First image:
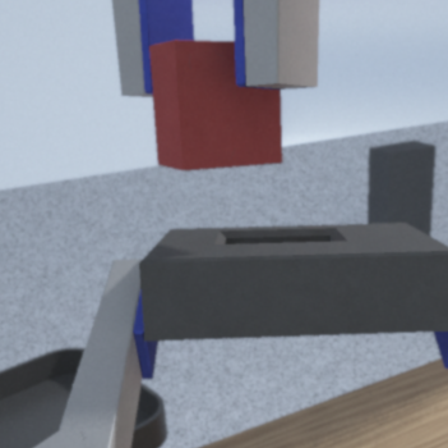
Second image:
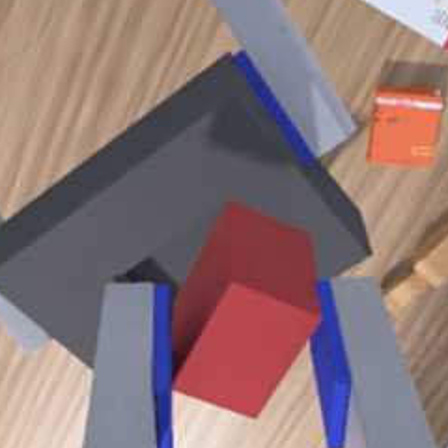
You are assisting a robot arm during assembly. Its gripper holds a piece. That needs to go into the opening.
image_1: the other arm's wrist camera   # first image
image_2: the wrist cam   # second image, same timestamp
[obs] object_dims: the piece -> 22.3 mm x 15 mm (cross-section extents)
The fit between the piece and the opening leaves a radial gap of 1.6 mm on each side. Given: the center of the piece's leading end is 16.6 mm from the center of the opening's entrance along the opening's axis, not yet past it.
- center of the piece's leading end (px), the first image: [219, 164]
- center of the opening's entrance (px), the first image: [279, 235]
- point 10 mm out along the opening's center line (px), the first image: [278, 191]
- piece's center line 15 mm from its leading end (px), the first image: [215, 90]
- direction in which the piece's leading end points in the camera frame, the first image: [0.02, 0.96, 0.29]
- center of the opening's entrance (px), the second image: [204, 274]
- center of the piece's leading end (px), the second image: [240, 268]
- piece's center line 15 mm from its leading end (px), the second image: [242, 319]
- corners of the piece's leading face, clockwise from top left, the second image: [228, 199], [310, 233], [250, 330], [173, 301]
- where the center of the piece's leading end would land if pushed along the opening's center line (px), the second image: [234, 215]
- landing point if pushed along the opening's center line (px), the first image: [222, 241]

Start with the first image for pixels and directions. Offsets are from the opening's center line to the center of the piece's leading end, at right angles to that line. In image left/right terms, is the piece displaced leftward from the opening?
Yes

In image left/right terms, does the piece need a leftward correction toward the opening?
No

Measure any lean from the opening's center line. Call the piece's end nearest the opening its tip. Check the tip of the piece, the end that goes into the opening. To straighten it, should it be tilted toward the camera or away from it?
Toward the camera

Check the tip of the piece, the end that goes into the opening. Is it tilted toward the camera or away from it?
Away from it

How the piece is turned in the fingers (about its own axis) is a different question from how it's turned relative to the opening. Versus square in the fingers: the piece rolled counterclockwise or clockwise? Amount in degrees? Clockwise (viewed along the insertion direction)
26 deg clockwise

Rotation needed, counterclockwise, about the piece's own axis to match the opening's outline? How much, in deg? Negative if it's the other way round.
-27

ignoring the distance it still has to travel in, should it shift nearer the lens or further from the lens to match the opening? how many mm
further from the lens, 6.8 mm

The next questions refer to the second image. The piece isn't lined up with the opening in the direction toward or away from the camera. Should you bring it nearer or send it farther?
Farther
